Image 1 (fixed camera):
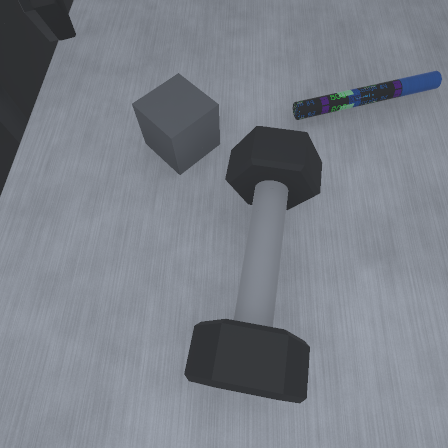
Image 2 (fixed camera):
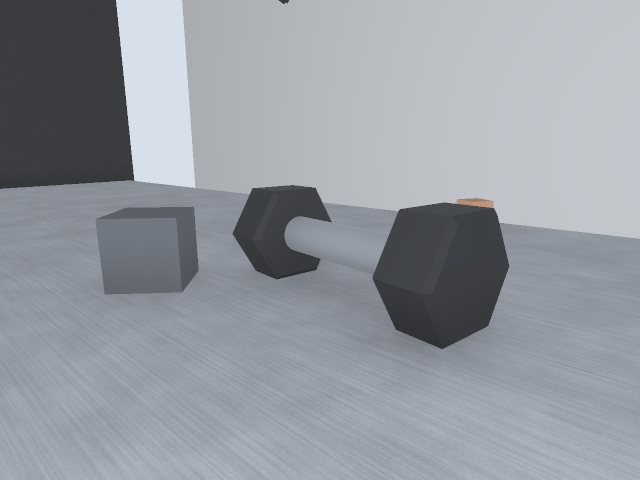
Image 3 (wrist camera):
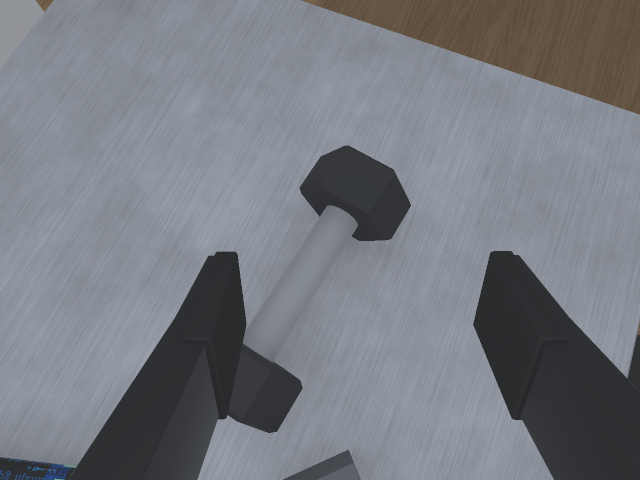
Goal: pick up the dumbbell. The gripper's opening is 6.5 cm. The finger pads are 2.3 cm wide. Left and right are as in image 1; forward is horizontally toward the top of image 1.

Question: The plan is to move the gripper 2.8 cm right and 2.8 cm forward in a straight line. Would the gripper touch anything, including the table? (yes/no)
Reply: no
